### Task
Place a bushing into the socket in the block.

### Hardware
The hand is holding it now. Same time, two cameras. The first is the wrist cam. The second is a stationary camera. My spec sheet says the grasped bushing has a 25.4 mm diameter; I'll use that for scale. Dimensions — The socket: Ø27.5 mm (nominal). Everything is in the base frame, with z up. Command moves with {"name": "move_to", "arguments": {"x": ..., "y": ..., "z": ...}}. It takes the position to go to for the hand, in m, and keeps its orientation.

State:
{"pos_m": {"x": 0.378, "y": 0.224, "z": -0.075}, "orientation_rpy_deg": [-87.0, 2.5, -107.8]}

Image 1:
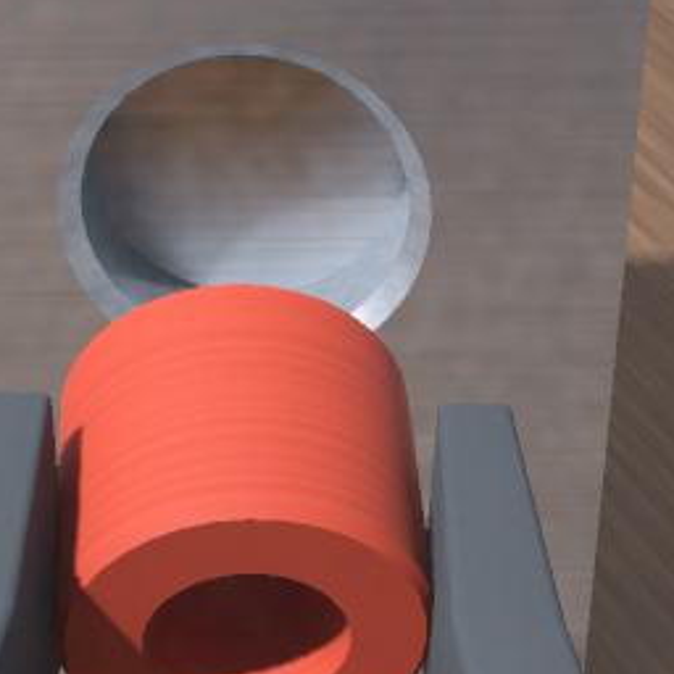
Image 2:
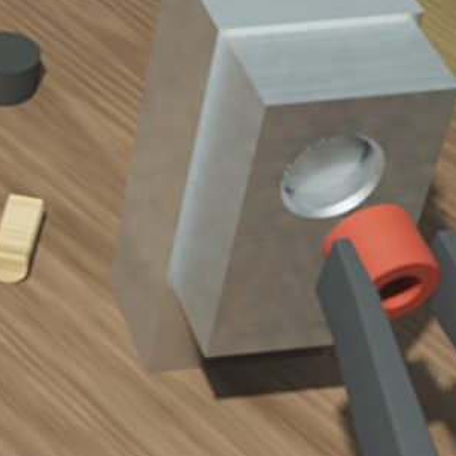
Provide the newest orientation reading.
[-87.0, 2.5, -107.8]
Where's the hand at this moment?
{"x": 0.378, "y": 0.224, "z": -0.075}
